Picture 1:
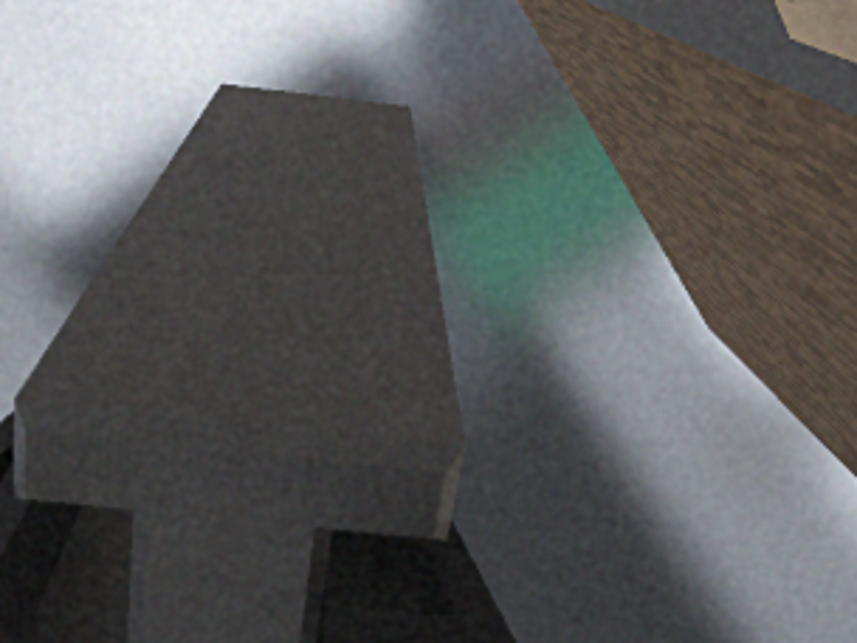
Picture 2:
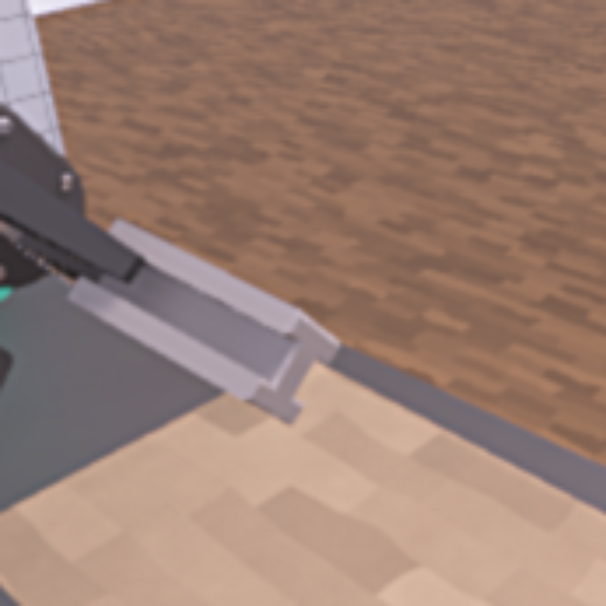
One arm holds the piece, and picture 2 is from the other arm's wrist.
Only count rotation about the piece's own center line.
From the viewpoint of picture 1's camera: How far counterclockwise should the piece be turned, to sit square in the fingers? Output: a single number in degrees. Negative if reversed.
5
